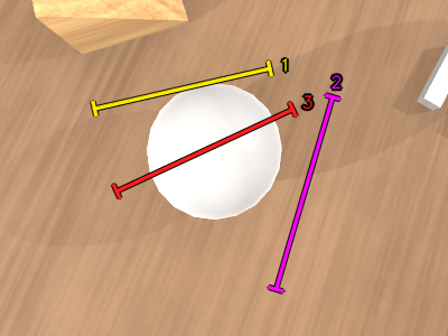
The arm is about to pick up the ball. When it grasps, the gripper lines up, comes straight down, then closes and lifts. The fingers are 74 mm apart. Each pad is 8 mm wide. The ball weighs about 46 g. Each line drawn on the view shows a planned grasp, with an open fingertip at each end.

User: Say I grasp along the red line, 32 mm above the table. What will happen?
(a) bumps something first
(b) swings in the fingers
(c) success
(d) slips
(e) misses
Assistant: c
